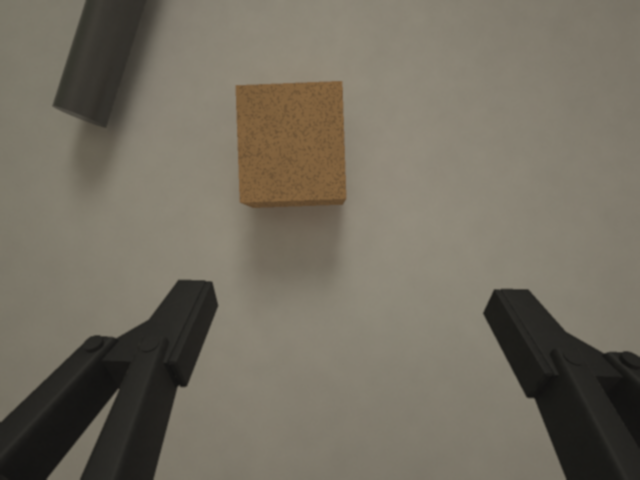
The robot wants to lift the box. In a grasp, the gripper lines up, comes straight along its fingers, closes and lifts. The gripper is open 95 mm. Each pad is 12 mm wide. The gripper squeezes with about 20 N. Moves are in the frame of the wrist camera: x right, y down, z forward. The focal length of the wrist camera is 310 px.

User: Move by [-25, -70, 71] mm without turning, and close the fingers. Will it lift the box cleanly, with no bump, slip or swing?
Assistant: Yes.

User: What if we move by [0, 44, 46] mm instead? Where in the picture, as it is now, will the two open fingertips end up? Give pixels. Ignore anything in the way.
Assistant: [246, 364] and [437, 370]

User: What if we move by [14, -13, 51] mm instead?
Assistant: [276, 250] and [461, 255]

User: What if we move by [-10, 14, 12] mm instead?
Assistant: [200, 323] and [445, 330]

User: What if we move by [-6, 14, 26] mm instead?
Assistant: [220, 314] and [440, 321]

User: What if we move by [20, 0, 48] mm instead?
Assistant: [287, 277] and [476, 282]

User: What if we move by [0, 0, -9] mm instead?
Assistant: [206, 298] and [503, 306]

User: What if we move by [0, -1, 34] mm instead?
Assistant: [240, 277] and [447, 283]

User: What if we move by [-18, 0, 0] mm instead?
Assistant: [164, 293] and [435, 300]
